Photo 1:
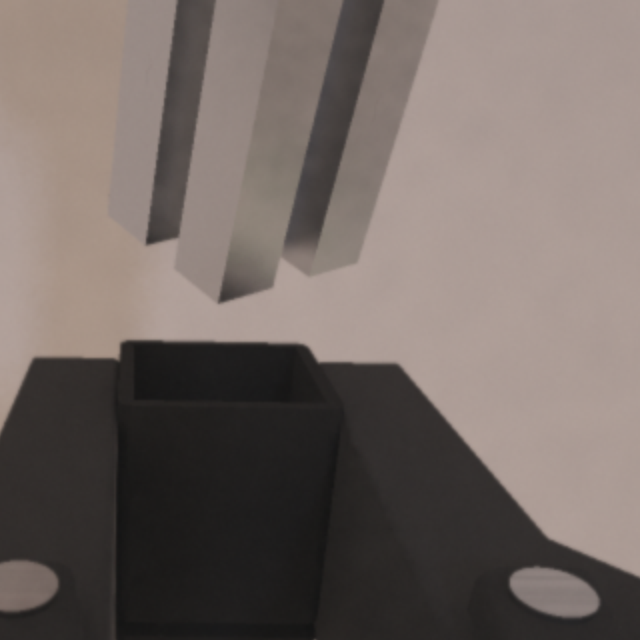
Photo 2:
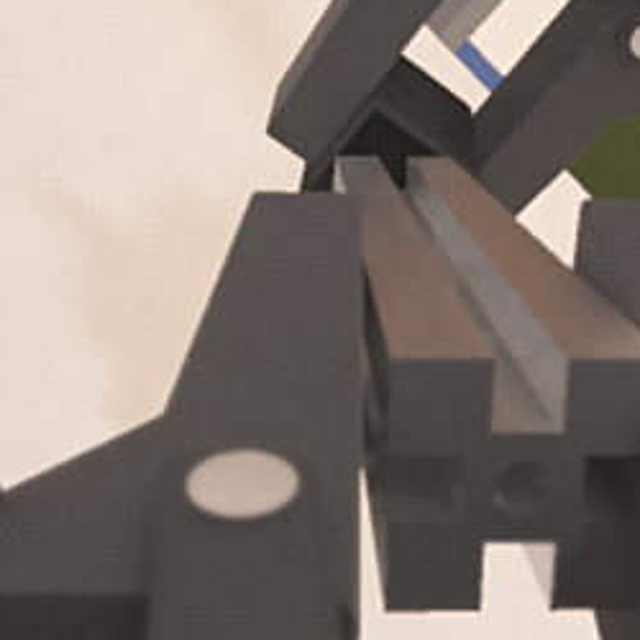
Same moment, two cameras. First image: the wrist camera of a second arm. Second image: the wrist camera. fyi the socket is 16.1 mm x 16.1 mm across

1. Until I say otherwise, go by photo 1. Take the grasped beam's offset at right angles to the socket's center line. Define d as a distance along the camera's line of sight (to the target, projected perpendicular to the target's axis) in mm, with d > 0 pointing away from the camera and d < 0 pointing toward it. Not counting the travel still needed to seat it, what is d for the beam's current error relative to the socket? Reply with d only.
-2
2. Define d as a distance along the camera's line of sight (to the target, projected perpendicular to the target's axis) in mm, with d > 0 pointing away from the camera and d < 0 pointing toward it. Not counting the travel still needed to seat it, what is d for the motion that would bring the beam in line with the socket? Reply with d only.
2
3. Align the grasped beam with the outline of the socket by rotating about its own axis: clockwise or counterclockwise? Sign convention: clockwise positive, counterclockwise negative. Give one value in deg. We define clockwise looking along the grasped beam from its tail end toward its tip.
36
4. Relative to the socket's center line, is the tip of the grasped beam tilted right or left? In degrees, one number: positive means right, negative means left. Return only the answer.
-7
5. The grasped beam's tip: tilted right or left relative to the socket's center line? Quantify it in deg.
left, 7°
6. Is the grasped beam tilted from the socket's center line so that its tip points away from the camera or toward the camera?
away
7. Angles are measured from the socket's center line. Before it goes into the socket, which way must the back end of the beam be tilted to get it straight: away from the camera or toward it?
The back end must be tilted 17° away from the camera.
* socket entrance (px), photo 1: (222, 370)
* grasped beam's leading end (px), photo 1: (231, 238)
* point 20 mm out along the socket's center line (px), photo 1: (236, 136)
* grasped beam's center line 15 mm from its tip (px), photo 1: (269, 50)
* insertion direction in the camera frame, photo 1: [-0.02, 0.90, 0.43]
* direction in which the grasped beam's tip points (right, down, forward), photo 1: [-0.12, 0.73, 0.68]
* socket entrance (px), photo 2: (386, 183)
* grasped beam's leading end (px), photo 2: (390, 213)
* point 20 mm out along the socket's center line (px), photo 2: (379, 251)
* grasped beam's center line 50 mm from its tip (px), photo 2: (434, 303)
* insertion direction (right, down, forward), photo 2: [0.05, -0.56, 0.83]
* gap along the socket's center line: 12 mm
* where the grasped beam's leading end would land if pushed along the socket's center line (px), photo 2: (394, 175)
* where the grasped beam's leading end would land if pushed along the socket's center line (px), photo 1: (223, 377)
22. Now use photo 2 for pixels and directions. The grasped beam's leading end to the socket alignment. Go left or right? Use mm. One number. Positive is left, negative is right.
1
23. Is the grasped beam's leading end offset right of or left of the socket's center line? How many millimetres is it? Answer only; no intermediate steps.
right, 1 mm
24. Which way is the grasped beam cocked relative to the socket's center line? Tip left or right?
left
